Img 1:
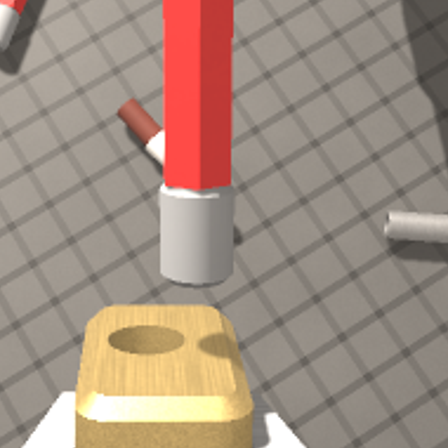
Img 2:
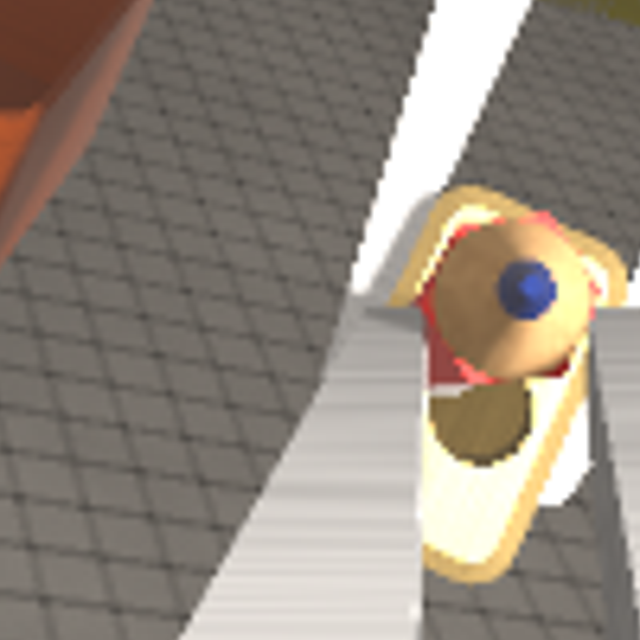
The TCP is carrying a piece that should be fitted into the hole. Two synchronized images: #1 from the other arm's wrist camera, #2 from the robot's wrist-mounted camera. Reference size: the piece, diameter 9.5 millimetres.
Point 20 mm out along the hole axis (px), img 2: (486, 418)
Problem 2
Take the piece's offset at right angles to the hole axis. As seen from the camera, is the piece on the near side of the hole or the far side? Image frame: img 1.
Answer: near
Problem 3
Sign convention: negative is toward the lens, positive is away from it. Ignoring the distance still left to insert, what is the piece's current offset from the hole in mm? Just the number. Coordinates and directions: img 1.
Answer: -4
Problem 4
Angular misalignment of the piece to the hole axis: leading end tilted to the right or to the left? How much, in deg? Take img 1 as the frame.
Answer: Right, 1°
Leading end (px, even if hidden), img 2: (440, 343)
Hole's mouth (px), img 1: (146, 339)
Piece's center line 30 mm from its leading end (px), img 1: (197, 47)
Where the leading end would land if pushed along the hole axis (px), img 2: (440, 342)
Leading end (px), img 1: (196, 278)
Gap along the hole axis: 10 mm
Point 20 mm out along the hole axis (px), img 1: (146, 197)
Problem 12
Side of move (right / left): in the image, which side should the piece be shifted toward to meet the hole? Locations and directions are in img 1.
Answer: Left
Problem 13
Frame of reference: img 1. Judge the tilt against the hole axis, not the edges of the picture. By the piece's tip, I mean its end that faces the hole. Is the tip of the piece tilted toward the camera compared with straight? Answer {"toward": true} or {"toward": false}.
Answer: {"toward": false}
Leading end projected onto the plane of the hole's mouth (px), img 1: (195, 351)
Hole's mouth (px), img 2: (481, 410)
